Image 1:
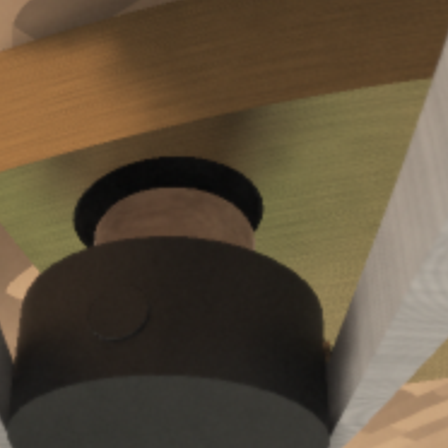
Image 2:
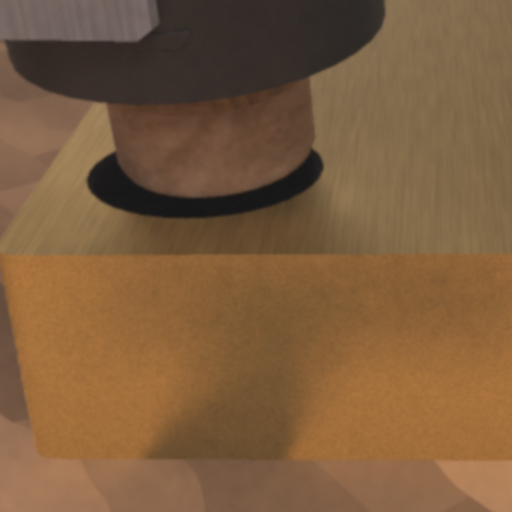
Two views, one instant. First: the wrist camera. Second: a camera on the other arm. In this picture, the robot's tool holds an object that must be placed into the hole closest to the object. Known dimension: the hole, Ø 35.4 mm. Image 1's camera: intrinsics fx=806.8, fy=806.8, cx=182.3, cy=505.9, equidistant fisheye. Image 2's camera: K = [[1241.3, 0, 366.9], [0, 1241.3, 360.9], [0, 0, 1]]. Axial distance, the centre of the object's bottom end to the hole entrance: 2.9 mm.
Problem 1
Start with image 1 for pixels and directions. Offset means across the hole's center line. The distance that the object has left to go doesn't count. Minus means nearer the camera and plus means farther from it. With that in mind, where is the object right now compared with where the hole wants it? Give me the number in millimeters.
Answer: +2 mm

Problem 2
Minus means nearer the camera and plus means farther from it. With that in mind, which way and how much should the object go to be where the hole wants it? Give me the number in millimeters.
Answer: -2 mm

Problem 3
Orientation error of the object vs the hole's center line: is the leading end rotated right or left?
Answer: Right

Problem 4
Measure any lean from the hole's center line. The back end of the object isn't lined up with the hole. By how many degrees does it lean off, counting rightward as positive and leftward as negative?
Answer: -6°

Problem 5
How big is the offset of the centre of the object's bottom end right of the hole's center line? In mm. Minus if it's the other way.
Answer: 1

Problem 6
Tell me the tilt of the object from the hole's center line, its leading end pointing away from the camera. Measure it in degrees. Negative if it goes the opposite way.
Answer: 1
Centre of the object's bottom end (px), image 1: [175, 235]
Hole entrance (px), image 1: [168, 218]
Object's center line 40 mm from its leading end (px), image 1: [168, 421]
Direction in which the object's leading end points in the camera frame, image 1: [0.02, -0.95, 0.30]
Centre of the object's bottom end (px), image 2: [217, 151]
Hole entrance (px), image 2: [206, 170]
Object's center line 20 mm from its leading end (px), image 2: [199, 28]
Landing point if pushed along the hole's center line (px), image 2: [219, 168]
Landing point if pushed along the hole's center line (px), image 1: [173, 223]

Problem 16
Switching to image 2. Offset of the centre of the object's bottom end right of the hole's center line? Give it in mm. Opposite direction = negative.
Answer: 2

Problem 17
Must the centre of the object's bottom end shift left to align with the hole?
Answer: Yes
